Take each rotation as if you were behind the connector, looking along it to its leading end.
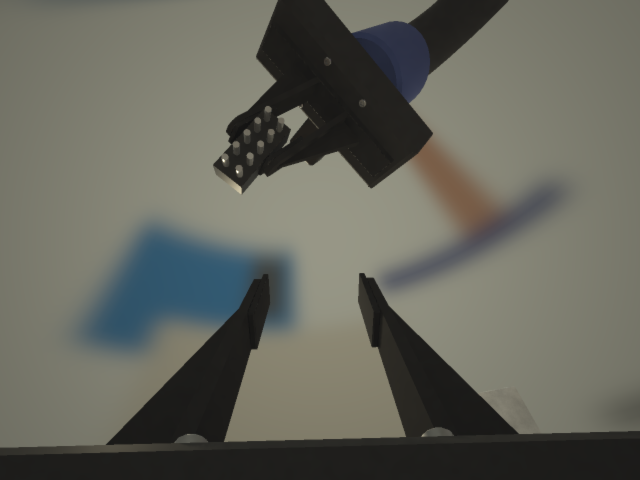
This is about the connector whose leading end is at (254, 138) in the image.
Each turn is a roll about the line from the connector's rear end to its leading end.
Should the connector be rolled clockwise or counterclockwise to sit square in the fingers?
Counterclockwise
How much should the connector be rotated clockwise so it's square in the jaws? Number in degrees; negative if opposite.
-9
